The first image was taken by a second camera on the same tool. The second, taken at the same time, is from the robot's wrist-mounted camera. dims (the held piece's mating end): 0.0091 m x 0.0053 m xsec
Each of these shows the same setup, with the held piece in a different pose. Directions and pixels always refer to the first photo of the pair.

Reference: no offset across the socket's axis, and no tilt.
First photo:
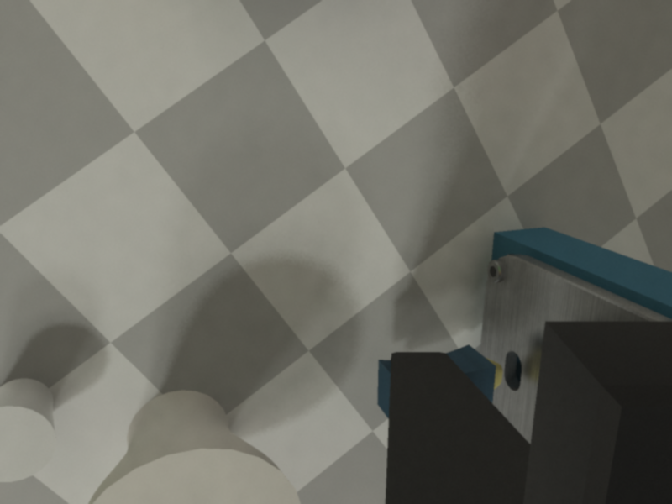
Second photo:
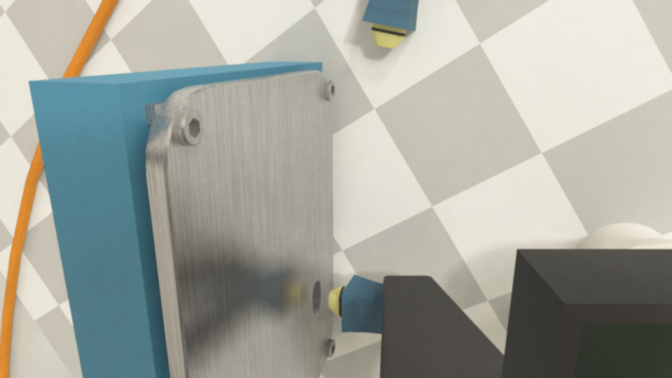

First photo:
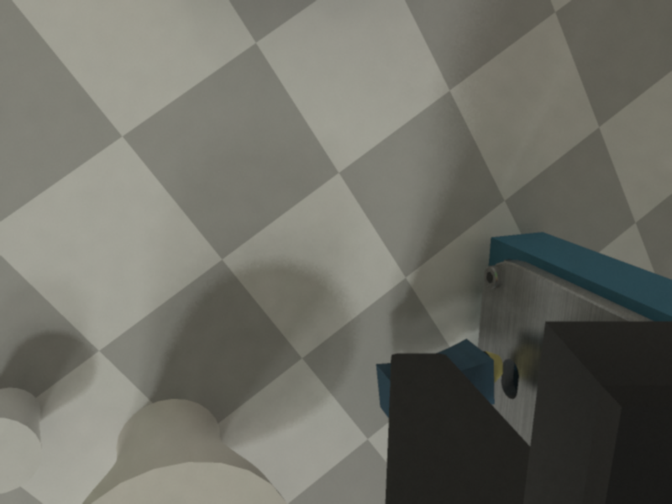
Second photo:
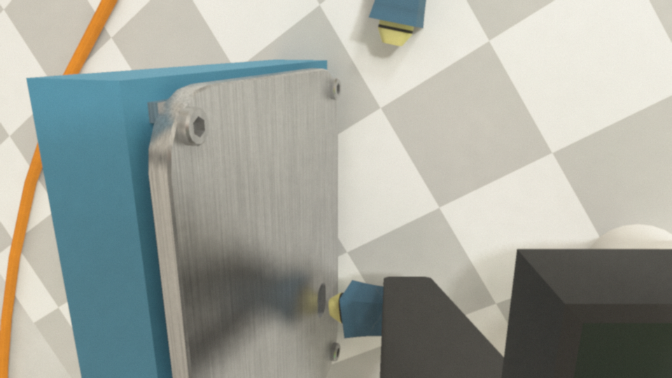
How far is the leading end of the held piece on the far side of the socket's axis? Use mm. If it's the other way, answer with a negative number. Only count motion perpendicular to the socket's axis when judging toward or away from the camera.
+0.1
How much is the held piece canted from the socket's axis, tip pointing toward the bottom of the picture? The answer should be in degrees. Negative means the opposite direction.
-5
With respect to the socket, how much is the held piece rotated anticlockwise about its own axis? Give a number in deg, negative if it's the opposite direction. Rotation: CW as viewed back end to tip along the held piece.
0
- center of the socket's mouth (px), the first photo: [509, 378]
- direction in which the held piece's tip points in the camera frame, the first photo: [0.94, -0.20, 0.27]

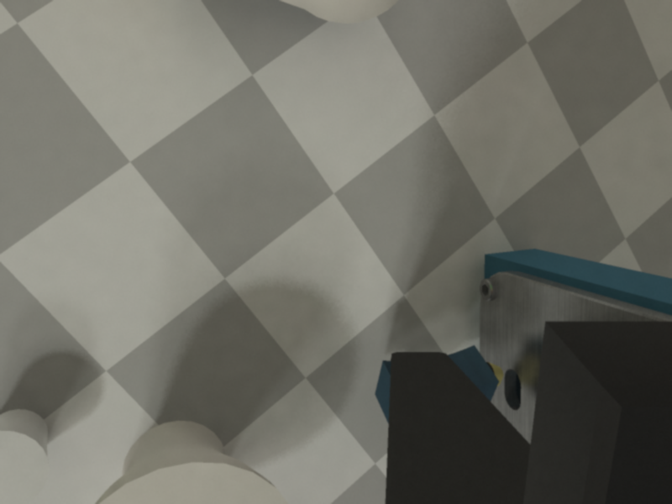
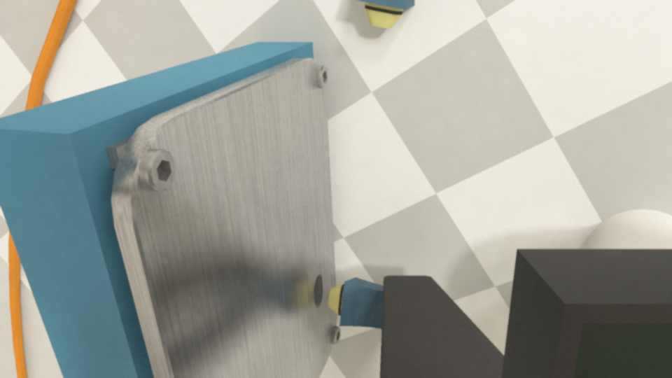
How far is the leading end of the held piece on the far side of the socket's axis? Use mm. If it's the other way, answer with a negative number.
+0.5
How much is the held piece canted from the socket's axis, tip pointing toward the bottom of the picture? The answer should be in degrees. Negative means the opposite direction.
0
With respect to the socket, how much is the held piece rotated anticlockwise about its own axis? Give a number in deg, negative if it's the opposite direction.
-28
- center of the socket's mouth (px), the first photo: [512, 389]
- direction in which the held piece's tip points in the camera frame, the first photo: [0.95, -0.09, 0.31]

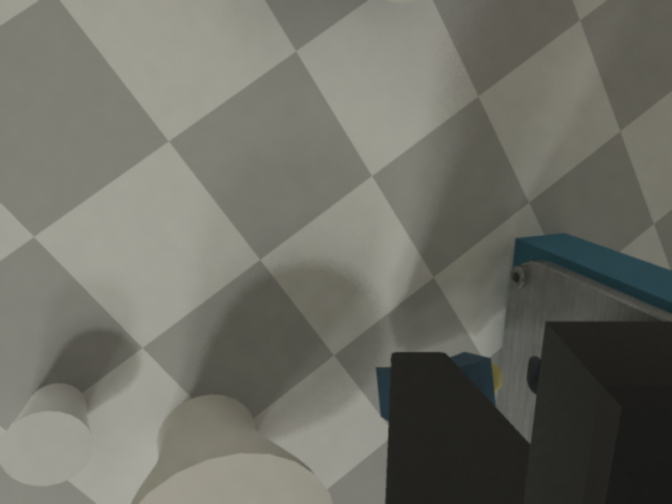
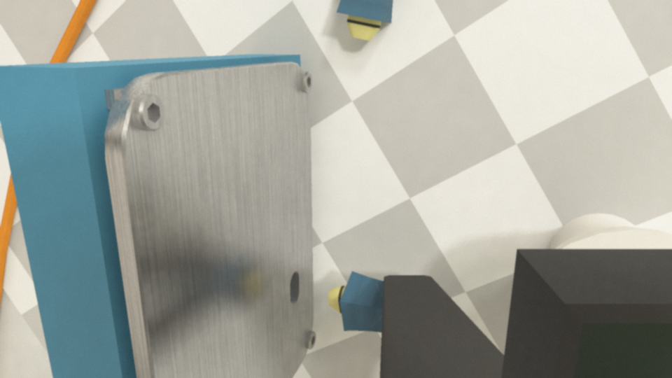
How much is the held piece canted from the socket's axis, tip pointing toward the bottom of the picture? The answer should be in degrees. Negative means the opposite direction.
0
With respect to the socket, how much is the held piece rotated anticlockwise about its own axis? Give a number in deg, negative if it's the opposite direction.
+18
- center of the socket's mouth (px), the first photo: [535, 375]
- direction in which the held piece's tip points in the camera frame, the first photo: [0.95, -0.09, 0.31]

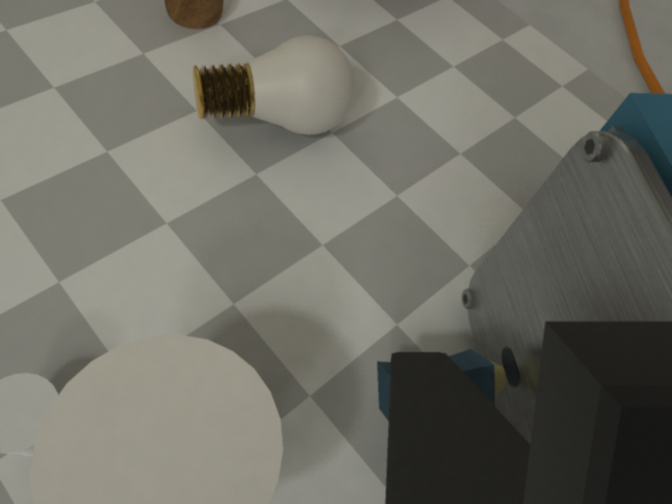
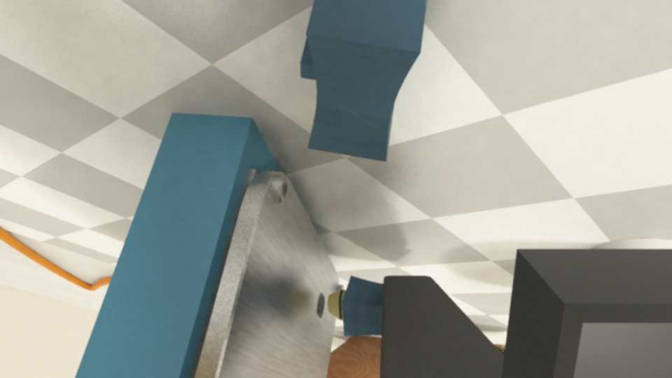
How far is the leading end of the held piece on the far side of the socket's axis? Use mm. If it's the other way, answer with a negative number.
-0.2
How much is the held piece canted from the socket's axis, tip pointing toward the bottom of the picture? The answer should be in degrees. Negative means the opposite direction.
-2
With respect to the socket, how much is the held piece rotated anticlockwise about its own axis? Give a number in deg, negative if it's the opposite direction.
-39
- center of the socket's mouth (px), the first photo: [510, 367]
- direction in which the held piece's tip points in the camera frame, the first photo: [0.97, -0.08, 0.22]
